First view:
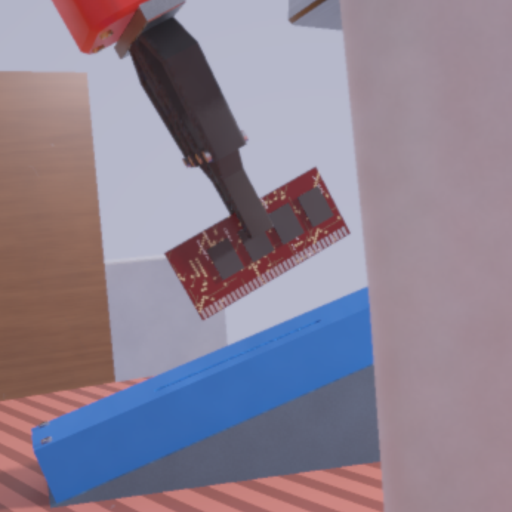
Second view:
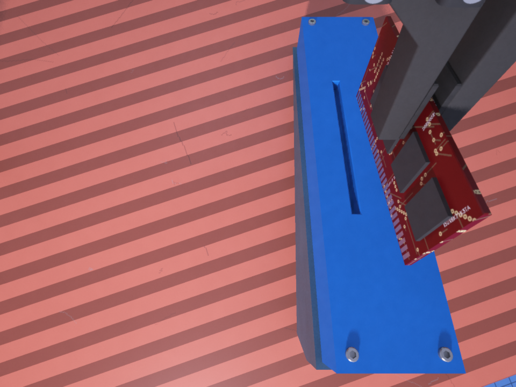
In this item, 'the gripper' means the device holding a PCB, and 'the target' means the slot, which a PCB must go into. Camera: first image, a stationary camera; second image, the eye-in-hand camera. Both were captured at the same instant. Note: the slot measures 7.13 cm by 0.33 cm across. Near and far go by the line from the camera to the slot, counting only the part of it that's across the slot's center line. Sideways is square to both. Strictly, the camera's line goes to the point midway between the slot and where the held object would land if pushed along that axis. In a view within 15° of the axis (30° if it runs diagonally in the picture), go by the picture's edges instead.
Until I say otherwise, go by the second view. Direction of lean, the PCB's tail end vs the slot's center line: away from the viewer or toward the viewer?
Away

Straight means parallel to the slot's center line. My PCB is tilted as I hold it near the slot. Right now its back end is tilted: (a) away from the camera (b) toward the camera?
a

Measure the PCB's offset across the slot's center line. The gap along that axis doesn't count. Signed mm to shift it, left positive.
16 mm

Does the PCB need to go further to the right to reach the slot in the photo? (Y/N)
N

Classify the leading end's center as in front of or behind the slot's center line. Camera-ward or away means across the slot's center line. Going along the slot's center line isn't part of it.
In front

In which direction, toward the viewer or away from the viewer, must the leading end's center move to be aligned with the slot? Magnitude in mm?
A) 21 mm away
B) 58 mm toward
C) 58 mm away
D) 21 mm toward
A
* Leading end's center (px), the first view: (277, 276)
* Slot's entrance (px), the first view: (239, 354)
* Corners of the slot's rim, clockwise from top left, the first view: (155, 389), (318, 319), (320, 320), (156, 391)
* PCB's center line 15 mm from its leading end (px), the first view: (259, 243)
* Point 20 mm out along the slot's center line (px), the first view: (221, 308)
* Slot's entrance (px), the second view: (345, 139)
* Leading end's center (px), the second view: (377, 164)
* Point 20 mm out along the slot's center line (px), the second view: (360, 109)
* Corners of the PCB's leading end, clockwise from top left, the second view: (356, 99), (360, 99), (408, 260), (403, 260)
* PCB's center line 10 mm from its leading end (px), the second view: (389, 144)
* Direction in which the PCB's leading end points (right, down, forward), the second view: [0.00, 0.53, 0.85]
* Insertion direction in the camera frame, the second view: [0.00, 0.40, 0.92]
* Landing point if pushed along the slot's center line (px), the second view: (355, 191)
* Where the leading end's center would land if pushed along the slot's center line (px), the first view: (297, 329)

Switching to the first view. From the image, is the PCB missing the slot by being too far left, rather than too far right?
No

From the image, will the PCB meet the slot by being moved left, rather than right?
Yes
